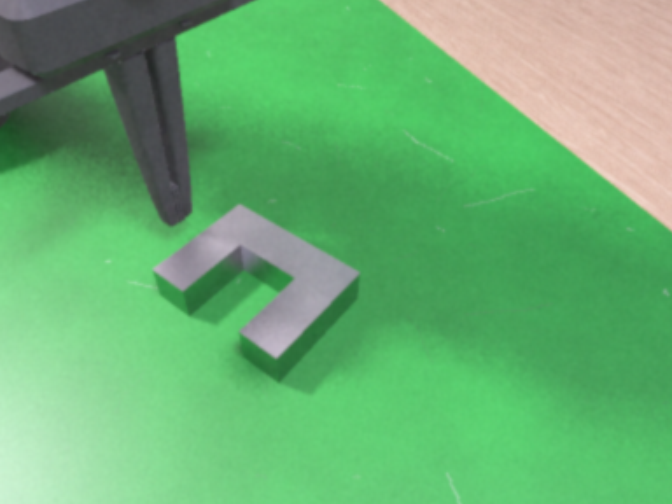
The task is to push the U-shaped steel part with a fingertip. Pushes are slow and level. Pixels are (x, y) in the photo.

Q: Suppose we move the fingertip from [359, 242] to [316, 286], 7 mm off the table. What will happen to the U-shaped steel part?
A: It slides, and turns clockwise by about 20° (seen from above).
